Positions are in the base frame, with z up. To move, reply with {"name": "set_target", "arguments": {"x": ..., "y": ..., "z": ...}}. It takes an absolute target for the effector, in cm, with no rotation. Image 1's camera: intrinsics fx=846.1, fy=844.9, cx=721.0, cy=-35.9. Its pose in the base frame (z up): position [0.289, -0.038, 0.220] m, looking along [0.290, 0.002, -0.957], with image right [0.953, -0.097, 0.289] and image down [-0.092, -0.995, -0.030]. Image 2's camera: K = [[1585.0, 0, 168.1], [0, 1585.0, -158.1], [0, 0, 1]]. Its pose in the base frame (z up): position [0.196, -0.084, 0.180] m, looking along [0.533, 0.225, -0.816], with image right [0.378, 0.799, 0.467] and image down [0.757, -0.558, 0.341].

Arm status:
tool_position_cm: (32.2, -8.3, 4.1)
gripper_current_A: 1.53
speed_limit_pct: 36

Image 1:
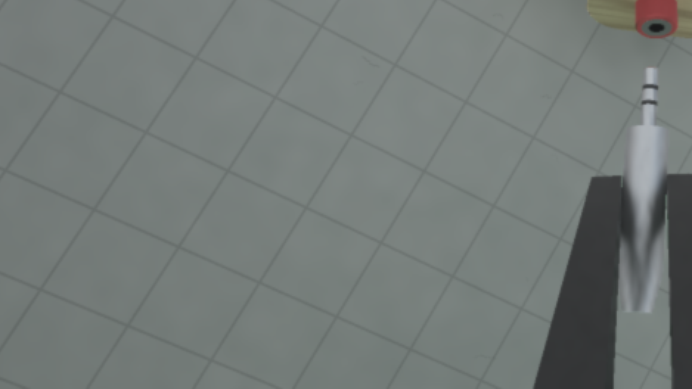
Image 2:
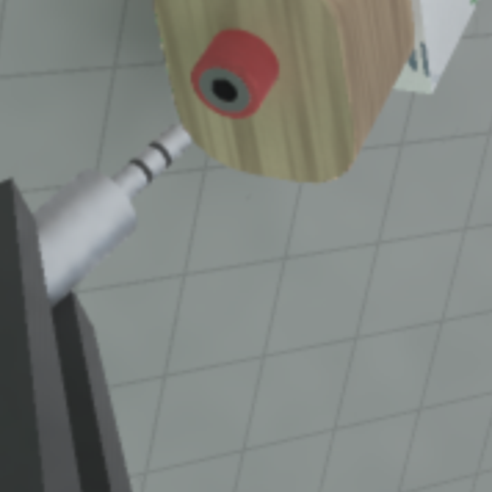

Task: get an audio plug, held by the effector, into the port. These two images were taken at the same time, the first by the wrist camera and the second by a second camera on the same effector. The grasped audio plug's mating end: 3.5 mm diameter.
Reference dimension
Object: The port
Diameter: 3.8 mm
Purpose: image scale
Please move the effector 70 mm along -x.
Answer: {"name": "set_target", "arguments": {"x": 25.2, "y": -8.3, "z": 4.1}}
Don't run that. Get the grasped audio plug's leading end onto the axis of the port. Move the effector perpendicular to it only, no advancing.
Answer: {"name": "set_target", "arguments": {"x": 32.3, "y": -8.3, "z": 4.2}}
